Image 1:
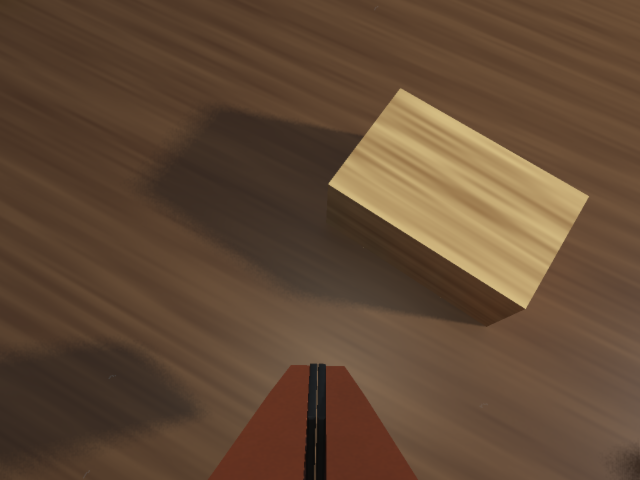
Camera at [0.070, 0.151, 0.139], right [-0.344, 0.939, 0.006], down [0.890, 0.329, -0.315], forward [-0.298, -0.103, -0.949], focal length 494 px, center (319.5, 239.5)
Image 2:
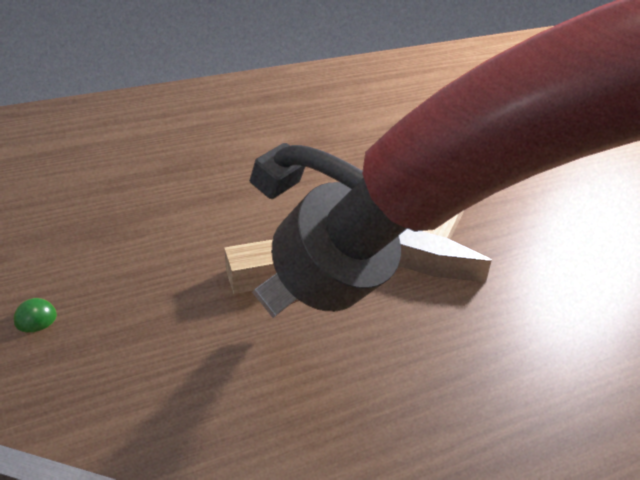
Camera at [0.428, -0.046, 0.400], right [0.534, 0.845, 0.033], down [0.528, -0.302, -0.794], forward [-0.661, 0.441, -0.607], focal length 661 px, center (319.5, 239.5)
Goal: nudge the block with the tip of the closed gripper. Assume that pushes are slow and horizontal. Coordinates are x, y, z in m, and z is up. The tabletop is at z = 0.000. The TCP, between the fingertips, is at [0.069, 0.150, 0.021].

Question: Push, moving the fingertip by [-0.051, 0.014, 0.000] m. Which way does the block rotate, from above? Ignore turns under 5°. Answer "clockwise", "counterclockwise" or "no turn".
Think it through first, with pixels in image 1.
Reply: The push goes from [316, 398] to [437, 218].
In image 1, it goes mostly up.
The center of mass is at [444, 210]. Projected to the push's height, it's at [451, 199].
The push's line passes through the center of mass.
Pushing up, through the center of mass, slides it with almost no turn.
Answer: no turn

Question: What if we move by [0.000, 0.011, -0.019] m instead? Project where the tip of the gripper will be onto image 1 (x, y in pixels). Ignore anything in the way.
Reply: [355, 413]

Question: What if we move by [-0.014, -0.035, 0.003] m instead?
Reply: [197, 287]

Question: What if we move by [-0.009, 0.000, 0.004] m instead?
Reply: [330, 360]
